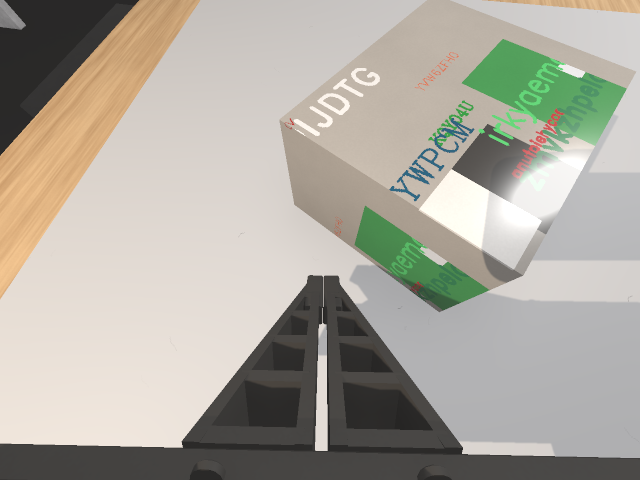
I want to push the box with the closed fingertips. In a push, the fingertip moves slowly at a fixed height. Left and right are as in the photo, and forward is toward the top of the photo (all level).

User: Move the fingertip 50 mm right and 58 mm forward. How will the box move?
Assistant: It slides along with almost no turn.

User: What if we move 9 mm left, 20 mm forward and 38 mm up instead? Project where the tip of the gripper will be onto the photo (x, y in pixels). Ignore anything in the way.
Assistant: (299, 202)
